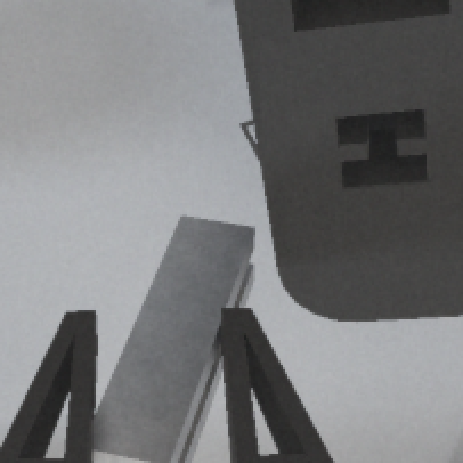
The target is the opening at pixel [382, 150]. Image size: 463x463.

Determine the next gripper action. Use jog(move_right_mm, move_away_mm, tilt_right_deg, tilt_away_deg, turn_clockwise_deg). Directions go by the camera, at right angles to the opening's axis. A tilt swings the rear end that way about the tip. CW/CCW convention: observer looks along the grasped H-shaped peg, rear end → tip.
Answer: jog(18.2, -13.8, 9, -5, -10)

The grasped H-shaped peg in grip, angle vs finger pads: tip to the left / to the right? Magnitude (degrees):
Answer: Right, 17.5 deg

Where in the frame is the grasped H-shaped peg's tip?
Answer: (217, 249)

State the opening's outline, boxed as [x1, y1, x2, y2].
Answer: [336, 111, 427, 187]

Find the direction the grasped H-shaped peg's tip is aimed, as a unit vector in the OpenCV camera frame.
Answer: [0.30, -0.67, 0.68]

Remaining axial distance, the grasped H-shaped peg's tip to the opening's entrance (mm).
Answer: 2 mm

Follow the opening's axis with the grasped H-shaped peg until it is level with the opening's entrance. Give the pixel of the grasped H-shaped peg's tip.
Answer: (219, 237)
